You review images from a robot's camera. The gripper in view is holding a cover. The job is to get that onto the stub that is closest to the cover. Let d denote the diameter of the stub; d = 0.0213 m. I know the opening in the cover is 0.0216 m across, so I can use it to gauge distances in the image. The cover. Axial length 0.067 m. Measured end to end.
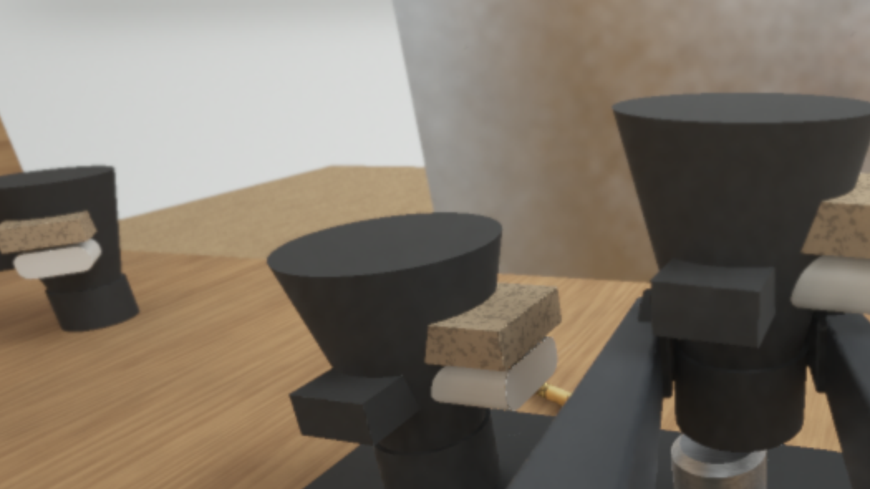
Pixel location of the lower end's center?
(739, 416)

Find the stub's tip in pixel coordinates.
(718, 441)

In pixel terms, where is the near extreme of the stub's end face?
(718, 464)

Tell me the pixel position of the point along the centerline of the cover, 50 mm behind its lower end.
(743, 194)

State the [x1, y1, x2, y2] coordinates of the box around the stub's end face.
[679, 420, 757, 463]

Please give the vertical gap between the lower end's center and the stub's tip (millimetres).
4.7 mm

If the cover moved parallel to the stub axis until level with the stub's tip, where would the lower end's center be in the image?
(739, 434)

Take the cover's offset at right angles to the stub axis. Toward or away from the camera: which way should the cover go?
Toward the camera

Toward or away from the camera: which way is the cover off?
Away from the camera

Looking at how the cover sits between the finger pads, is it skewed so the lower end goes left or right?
left

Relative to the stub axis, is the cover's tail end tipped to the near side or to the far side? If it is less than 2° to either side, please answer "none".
none
